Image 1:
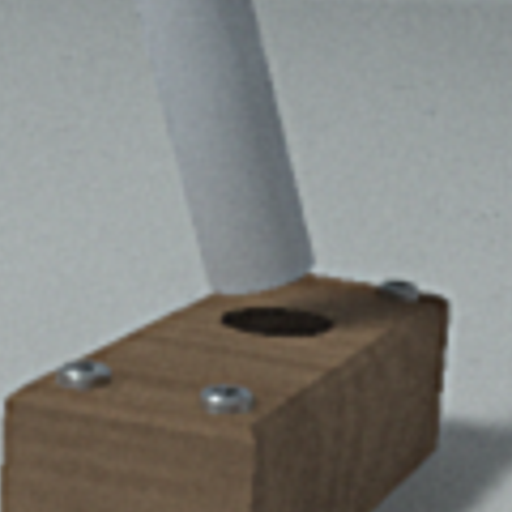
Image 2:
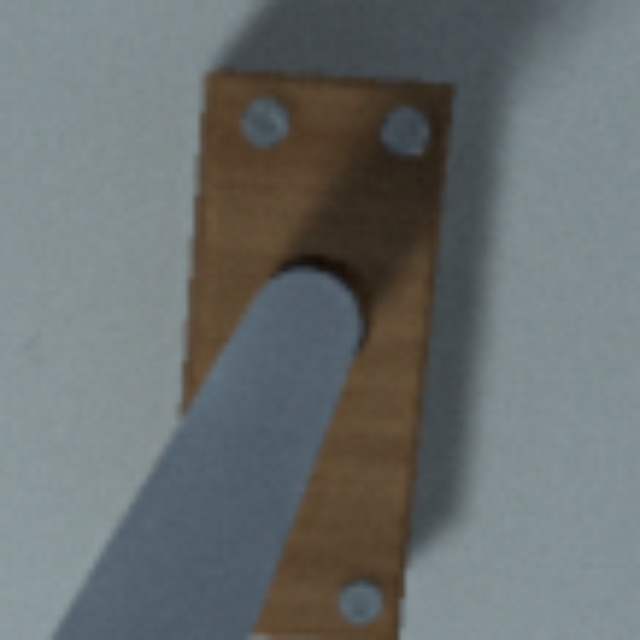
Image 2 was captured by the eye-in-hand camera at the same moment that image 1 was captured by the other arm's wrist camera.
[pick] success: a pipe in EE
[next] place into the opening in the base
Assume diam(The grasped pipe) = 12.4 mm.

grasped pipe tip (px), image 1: (262, 272)
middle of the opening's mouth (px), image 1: (277, 322)
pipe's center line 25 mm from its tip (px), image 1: (210, 66)
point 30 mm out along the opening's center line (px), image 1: (296, 68)
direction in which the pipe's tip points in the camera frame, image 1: [0.15, 0.92, 0.35]
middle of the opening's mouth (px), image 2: (315, 314)
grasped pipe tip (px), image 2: (303, 325)
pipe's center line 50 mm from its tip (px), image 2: (226, 488)
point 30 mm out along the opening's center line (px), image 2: (357, 342)
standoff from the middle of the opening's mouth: 6 mm
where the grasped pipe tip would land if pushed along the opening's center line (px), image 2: (297, 320)
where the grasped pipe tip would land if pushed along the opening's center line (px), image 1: (258, 320)
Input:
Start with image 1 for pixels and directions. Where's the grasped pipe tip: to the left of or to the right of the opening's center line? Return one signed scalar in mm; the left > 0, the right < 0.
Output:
2
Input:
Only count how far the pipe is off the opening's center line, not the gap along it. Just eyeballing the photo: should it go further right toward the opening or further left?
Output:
It should go further right.
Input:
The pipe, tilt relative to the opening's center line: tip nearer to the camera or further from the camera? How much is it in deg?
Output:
further, 5.6 degrees
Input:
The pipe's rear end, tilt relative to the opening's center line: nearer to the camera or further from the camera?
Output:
nearer
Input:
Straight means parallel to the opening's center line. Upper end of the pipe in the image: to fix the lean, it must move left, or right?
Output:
right
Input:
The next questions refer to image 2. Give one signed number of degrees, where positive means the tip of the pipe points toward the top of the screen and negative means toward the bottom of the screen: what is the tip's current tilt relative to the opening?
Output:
10.3
